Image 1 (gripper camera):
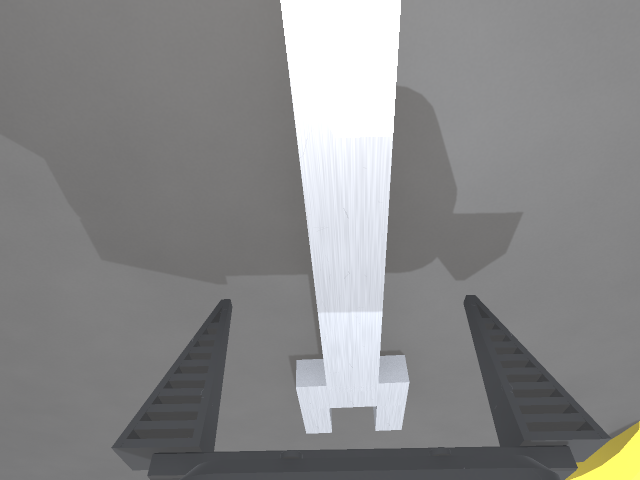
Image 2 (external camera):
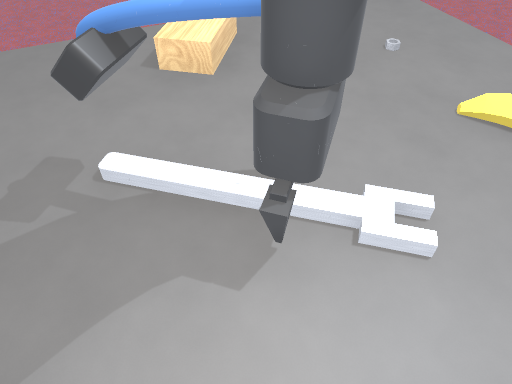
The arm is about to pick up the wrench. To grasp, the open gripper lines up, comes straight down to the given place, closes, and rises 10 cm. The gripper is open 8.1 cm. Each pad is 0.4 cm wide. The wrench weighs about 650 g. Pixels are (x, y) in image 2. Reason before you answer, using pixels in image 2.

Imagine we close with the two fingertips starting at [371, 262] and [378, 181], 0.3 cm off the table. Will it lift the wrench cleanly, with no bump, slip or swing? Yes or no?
Way in: clear.
The fingers overlap it by 1.0 cm from their tips.
Width at the pads: 4.7 cm
Once gripped, the pads press on it head-on.
Weight: about 650 g
Center of mass: [271, 195], 8.0 cm horizontally from the middle of where it's gripped
That's more twist than the pads can resist.
Answer: No
